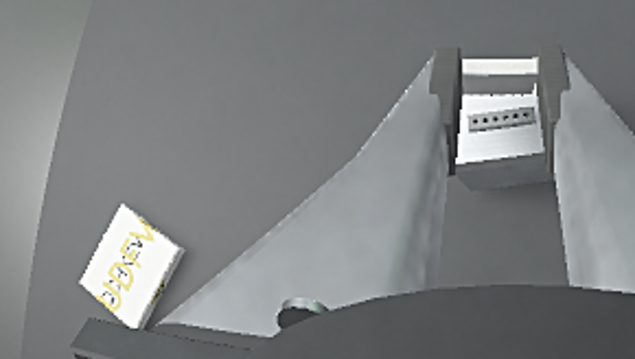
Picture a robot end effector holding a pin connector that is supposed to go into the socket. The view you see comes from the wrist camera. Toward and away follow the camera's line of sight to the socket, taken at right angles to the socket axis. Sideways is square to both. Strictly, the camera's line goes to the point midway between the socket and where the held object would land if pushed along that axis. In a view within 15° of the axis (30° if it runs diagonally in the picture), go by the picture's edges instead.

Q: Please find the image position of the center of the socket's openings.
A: (500, 118)

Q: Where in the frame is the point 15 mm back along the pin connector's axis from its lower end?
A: (498, 77)

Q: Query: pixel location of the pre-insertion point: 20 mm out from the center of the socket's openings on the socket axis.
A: (489, 93)

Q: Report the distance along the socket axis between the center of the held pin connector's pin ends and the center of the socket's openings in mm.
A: 5.3 mm

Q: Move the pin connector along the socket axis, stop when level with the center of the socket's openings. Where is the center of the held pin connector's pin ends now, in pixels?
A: (499, 100)

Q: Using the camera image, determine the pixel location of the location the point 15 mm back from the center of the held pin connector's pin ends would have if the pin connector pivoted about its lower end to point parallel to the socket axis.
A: (488, 73)

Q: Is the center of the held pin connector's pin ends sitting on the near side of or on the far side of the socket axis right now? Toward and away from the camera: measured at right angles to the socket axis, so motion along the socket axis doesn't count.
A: Far side

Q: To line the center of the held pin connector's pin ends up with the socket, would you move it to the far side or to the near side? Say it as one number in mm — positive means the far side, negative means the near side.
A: -4.4

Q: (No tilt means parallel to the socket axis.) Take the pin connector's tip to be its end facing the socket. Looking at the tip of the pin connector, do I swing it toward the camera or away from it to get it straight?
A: Toward

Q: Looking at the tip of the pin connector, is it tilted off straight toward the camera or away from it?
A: Away
